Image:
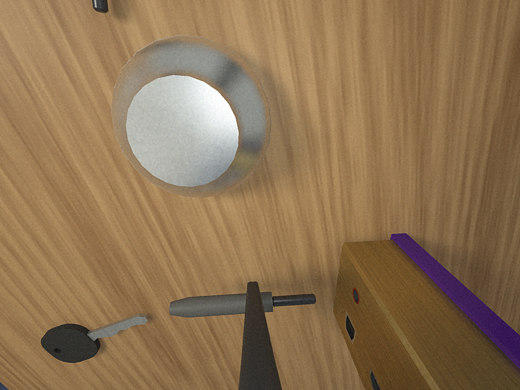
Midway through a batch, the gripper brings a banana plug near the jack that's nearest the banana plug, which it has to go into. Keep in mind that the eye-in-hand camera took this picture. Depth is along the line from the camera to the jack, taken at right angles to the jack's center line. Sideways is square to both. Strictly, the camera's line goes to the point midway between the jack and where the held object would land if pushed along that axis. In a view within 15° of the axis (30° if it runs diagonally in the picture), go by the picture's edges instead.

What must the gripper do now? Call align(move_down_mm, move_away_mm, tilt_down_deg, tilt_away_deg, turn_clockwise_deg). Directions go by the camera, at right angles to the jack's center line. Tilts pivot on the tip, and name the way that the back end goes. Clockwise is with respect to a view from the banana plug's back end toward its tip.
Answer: align(0.0, -0.1, 0, 0, 0)
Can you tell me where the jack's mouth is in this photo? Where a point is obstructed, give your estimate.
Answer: (355, 295)
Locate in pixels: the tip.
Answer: (315, 298)
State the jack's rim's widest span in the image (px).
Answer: 12 px
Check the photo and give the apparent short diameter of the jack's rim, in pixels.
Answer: 4 px
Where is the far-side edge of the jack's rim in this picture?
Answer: (353, 296)
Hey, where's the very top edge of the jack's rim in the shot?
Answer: (354, 289)
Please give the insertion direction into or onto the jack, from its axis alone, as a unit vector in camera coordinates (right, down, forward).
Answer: [1.00, -0.05, 0.04]
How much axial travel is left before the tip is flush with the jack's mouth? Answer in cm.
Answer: 1.73 cm
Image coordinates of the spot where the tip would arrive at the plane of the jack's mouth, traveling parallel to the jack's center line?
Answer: (355, 295)
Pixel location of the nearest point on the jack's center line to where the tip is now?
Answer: (315, 298)
